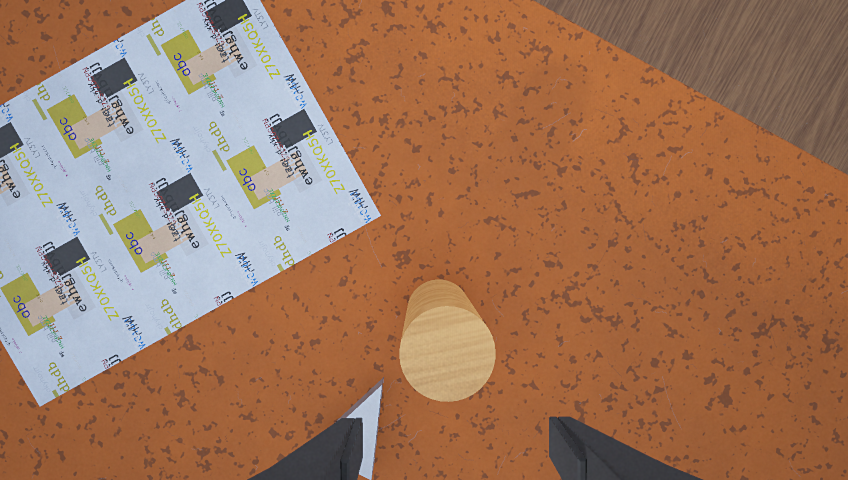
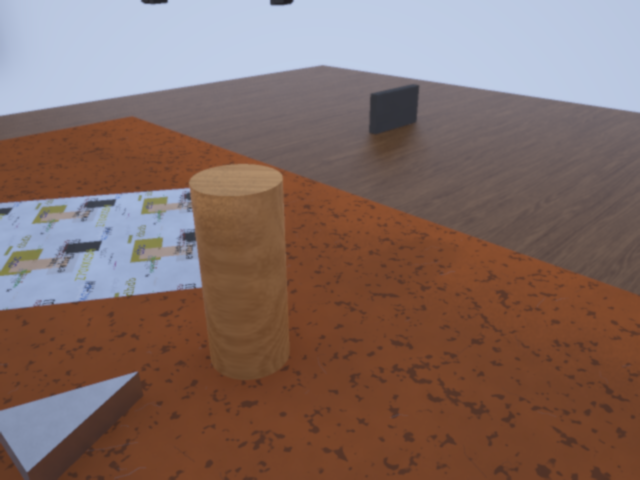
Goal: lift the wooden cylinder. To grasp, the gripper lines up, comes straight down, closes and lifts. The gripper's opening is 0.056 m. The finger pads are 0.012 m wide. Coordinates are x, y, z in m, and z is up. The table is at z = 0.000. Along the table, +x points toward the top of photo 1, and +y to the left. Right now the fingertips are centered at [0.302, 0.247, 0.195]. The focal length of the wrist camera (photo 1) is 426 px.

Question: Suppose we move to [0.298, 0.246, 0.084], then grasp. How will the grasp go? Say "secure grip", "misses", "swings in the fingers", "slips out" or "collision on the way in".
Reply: secure grip
